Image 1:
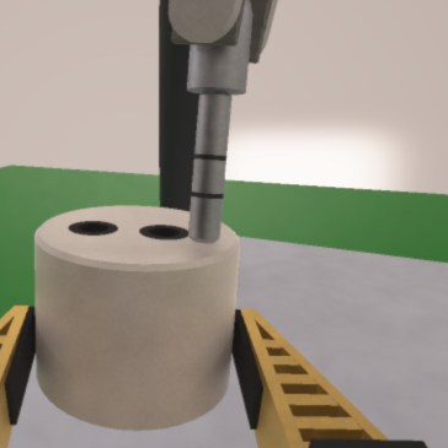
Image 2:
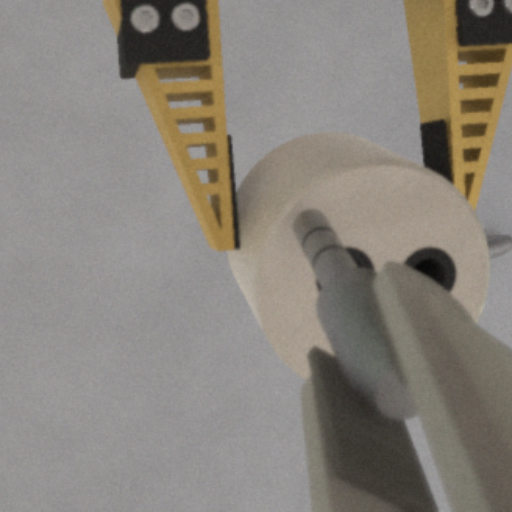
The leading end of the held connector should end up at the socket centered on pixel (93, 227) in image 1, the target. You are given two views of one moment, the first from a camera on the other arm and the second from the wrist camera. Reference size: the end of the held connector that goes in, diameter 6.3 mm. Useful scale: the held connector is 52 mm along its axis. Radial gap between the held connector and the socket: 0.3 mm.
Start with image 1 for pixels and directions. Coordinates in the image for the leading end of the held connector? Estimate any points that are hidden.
(203, 241)
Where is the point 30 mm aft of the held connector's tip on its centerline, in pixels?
(216, 91)
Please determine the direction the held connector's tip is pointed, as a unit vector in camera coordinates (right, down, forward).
[-0.07, 0.99, 0.08]
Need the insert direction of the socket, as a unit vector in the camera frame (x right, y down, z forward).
[-0.03, 0.98, 0.21]
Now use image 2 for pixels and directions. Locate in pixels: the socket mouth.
(427, 276)
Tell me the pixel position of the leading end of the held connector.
(308, 223)
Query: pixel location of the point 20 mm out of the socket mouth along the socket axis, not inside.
(476, 315)
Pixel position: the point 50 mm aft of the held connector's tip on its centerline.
(400, 383)
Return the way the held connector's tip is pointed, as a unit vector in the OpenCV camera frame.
[-0.13, -0.26, 0.96]
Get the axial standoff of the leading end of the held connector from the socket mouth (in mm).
1.8 mm
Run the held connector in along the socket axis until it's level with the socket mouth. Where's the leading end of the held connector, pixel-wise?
(306, 221)
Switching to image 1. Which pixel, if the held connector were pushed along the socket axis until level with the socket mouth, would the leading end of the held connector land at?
(202, 249)
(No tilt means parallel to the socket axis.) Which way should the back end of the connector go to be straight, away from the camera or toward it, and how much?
Toward the camera, 8 degrees.
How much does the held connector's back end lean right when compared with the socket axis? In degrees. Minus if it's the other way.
+2
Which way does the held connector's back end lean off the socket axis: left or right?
right
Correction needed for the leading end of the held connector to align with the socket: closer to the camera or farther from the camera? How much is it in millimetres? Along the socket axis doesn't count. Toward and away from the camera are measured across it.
farther, 12.1 mm
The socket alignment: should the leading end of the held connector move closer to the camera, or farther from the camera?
farther
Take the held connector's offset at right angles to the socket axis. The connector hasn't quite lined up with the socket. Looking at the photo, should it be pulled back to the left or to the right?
It should be pulled back to the left.
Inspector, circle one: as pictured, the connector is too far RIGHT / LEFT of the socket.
Right
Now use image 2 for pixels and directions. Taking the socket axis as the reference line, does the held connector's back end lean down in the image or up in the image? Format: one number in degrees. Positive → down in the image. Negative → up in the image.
+8
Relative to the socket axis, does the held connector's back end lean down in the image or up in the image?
down
